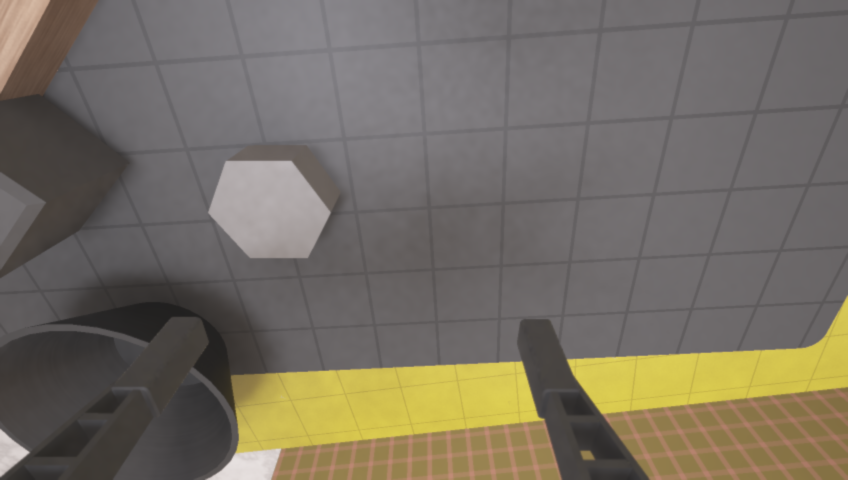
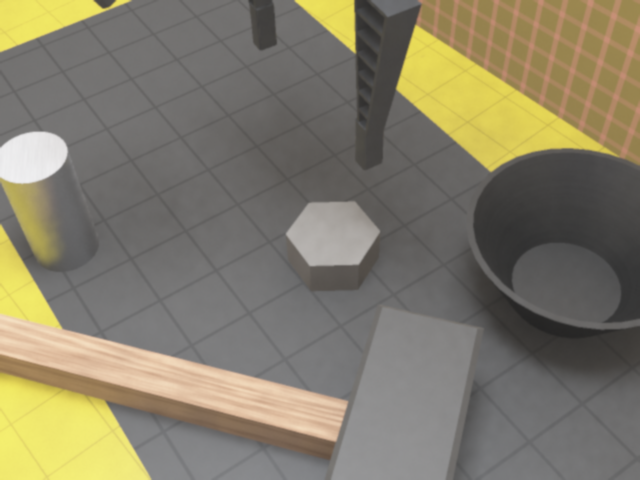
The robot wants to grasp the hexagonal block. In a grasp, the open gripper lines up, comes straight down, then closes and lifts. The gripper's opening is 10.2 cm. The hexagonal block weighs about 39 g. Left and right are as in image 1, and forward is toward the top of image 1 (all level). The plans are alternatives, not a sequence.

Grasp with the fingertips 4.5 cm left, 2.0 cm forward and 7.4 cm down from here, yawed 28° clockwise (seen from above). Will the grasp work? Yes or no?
Yes

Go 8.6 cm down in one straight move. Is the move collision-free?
No

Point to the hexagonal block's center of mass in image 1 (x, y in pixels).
(278, 201)

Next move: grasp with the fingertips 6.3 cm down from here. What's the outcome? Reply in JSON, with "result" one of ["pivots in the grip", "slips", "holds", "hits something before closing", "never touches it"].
{"result": "hits something before closing"}

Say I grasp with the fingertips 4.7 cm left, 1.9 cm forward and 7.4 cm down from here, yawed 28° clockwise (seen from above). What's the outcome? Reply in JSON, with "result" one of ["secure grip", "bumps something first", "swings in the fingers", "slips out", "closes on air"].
{"result": "secure grip"}

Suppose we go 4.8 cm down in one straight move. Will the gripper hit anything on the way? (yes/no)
no

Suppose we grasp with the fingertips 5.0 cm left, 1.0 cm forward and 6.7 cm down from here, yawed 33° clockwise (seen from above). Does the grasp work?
Yes.

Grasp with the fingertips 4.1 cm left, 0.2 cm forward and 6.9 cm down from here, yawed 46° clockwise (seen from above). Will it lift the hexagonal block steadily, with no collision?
Yes.

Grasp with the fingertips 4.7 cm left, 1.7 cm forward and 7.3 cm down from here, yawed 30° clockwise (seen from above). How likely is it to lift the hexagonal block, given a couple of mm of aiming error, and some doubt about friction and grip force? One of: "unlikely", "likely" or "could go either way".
likely
